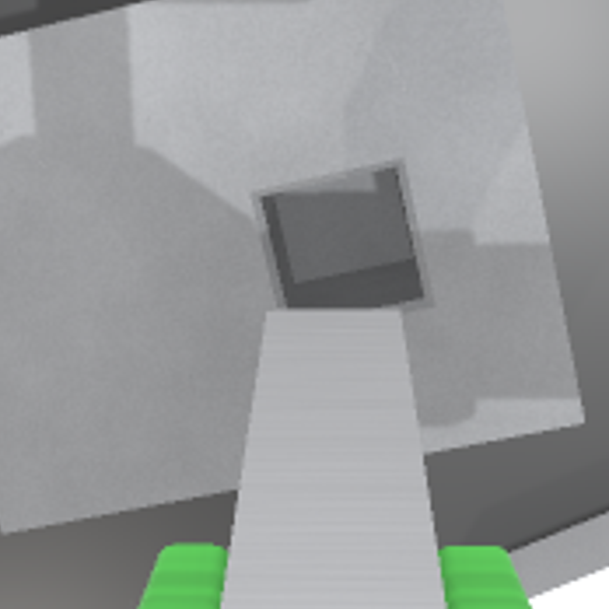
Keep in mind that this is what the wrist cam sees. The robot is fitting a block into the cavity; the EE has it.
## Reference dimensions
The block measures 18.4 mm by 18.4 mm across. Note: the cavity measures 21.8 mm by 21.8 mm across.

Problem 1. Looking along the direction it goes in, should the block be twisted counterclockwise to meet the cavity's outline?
Yes.

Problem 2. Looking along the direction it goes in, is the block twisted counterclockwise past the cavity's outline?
No.

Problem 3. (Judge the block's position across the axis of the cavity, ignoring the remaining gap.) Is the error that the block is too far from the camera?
Yes

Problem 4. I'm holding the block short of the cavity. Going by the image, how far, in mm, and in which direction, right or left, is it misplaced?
2.0 mm, left

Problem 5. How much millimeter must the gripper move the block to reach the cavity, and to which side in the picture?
2.0 mm to the right

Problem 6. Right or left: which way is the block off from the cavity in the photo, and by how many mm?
Left, 2.0 mm

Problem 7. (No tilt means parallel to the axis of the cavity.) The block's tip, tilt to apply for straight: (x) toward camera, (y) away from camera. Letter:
y

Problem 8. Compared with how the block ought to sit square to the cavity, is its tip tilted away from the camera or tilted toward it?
Toward it

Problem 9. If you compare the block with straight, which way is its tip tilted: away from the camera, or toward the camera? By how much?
Toward the camera, 3 degrees
